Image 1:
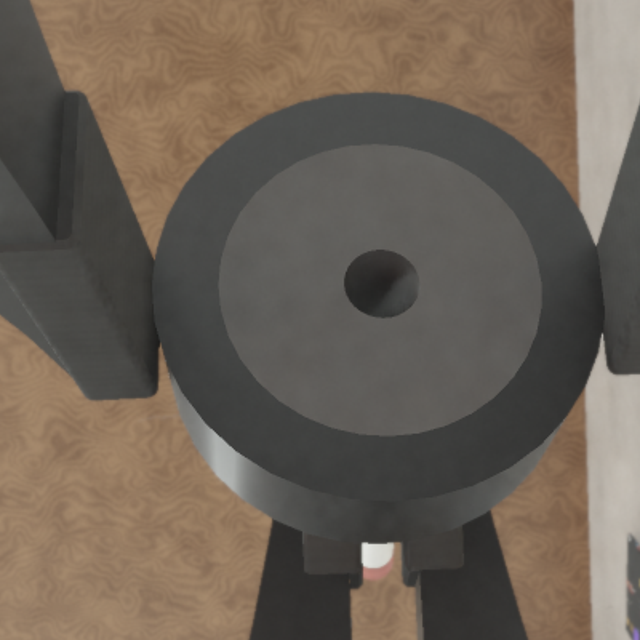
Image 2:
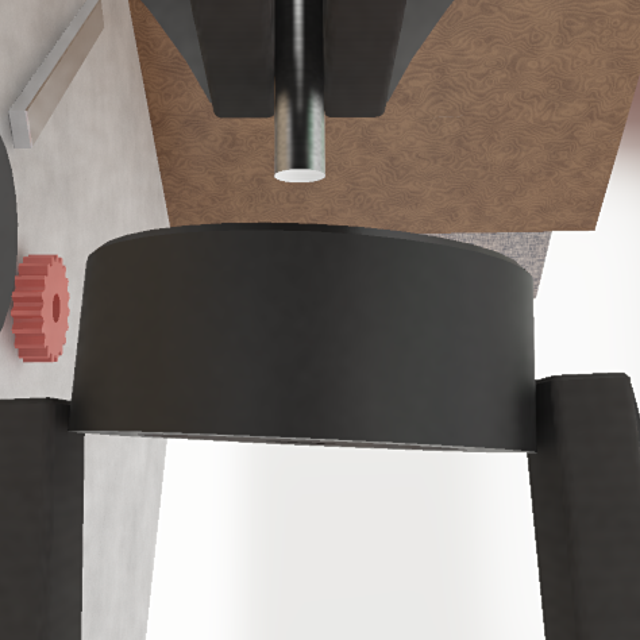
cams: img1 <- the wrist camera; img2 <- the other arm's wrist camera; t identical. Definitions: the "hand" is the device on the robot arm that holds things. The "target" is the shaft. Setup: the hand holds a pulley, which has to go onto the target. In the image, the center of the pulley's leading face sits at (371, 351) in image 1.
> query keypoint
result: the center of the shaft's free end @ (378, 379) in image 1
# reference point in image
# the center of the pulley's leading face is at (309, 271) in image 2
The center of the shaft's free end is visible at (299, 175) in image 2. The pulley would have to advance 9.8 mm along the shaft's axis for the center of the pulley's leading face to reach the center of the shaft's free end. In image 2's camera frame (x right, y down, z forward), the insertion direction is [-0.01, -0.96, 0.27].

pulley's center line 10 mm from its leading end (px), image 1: (377, 311)
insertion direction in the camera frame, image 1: [-0.03, 0.34, 0.94]
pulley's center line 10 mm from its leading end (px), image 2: (304, 376)
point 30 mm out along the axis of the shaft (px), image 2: (302, 489)
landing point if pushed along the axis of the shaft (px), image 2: (308, 173)
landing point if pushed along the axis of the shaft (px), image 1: (371, 387)
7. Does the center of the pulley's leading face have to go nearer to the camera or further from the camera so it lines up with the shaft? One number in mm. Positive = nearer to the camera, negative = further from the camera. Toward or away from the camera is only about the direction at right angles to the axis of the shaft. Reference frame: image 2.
-0.9
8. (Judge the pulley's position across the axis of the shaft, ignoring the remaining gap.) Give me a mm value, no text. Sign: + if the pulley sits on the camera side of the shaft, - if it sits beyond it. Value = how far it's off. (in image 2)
0.9
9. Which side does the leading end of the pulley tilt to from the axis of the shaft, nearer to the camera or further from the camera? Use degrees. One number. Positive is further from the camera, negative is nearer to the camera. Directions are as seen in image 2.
1
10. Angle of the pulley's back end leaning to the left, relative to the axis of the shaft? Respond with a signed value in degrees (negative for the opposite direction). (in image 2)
3
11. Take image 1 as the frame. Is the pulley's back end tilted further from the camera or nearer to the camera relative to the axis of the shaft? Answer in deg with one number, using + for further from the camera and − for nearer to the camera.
0
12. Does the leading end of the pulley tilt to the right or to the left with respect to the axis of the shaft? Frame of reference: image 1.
left
